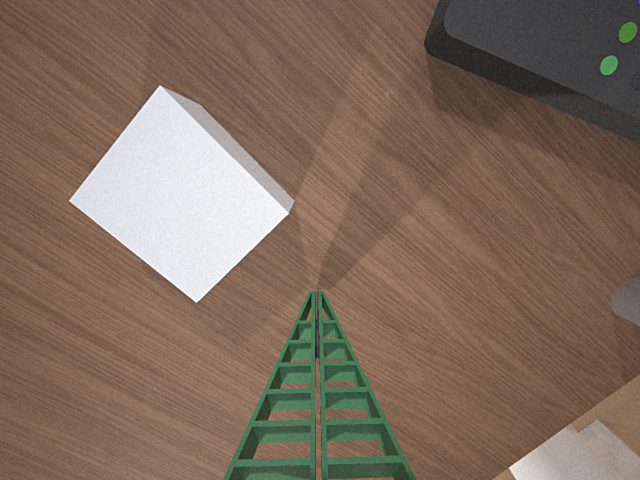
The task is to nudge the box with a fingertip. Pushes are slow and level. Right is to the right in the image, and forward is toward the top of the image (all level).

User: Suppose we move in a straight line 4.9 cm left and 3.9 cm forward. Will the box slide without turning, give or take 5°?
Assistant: No

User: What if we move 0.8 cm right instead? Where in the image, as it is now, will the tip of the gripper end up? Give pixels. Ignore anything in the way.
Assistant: (330, 297)

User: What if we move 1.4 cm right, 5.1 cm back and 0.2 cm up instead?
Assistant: (338, 370)

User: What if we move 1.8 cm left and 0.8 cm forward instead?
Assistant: (285, 285)

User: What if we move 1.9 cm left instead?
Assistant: (284, 298)
